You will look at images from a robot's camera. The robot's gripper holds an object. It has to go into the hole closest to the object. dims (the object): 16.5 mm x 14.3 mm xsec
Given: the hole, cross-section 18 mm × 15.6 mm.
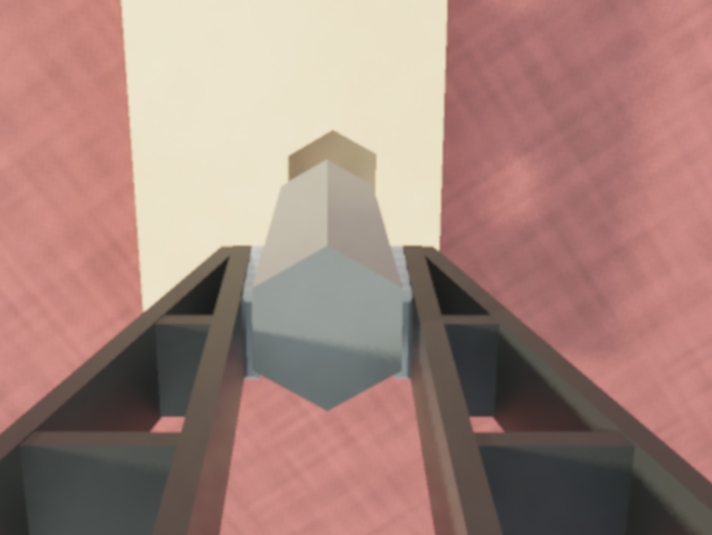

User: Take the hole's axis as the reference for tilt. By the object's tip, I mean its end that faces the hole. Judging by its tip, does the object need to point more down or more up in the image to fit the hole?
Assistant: up
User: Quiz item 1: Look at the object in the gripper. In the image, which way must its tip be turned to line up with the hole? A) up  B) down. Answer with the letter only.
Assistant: A
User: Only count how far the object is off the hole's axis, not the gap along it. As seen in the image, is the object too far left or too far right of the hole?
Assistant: Too far left
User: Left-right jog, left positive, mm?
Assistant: -2 mm
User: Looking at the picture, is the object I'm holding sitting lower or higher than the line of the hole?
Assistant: higher
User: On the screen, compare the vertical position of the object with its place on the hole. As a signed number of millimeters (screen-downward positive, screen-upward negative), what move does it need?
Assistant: +1 mm
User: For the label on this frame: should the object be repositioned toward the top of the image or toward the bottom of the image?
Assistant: Bottom
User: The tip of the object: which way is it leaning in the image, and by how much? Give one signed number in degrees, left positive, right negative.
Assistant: -2°
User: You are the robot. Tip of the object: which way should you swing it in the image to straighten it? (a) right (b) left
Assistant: b
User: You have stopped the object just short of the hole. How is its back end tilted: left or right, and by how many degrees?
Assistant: Left, 2°
